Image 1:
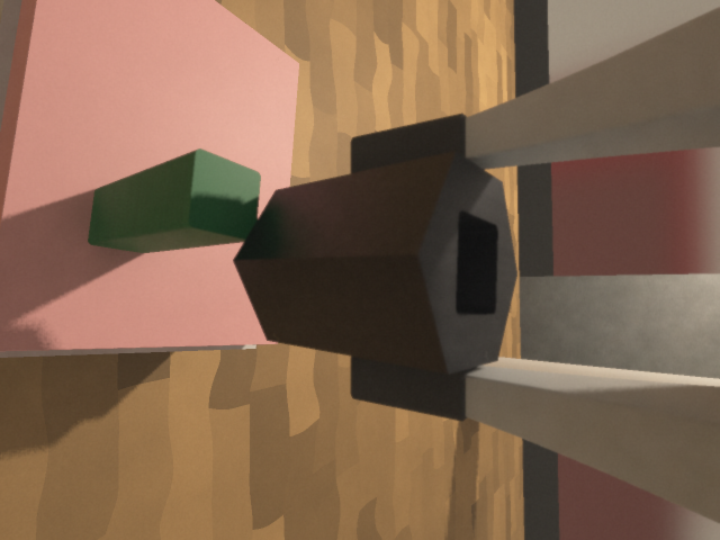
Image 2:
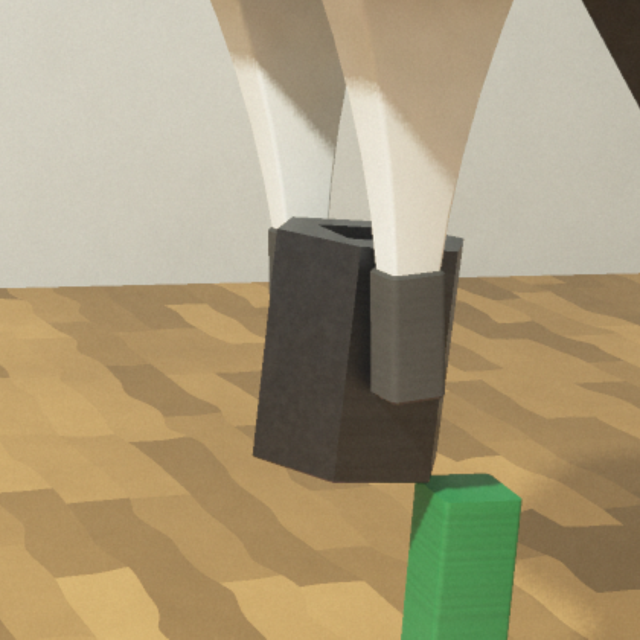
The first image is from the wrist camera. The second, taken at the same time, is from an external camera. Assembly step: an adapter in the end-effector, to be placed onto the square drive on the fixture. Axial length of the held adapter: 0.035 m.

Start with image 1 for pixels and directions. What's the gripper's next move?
Swing the adapter's tail end 3° away from the viewer, pivoting on its leading end. Turn it 3° clockwise, as seen from its tail end. Move the adapter 14.0 mm toward the top of the picture and 13.0 mm toward the viewer. Then push it straight on.
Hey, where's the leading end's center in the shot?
[302, 267]
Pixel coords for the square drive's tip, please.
[227, 197]
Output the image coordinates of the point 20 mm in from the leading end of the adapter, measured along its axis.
[387, 267]
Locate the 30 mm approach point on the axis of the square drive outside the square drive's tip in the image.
[377, 162]
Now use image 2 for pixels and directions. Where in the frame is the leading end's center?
[345, 457]
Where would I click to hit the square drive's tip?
[468, 487]
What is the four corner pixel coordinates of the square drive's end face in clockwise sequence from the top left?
[413, 475], [489, 473], [524, 500], [445, 503]
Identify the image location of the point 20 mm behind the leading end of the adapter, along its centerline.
[360, 331]
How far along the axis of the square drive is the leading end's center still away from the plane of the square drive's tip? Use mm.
2.0 mm
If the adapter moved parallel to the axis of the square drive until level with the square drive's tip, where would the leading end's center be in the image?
[344, 470]
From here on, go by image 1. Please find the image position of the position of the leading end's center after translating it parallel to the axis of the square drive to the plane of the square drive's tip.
[295, 268]
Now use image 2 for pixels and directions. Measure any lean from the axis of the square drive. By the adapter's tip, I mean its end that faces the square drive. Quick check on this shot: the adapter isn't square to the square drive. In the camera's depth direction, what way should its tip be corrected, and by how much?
Away from the camera, 3°
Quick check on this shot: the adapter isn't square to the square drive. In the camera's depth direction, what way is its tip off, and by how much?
Toward the camera, 3°
